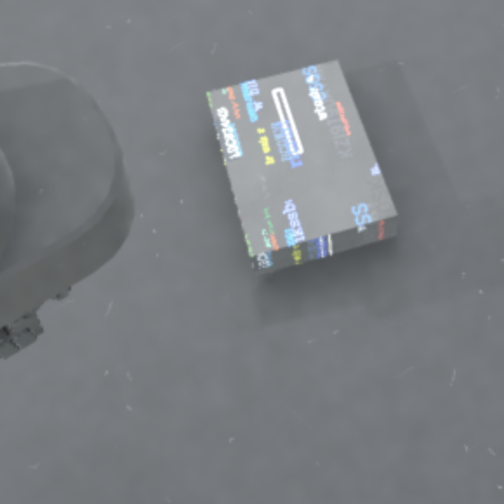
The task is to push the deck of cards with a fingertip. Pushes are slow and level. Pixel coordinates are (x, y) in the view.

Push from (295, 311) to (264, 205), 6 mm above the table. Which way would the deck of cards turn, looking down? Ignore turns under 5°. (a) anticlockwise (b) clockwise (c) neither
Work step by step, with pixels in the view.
In the view, it goes mostly up.
The center of mass is at (298, 161). Projected to the push's height, it's at (299, 165).
The push's line passes left of the center of mass.
Pushing up, left of the center of mass, turns it clockwise.
Answer: b
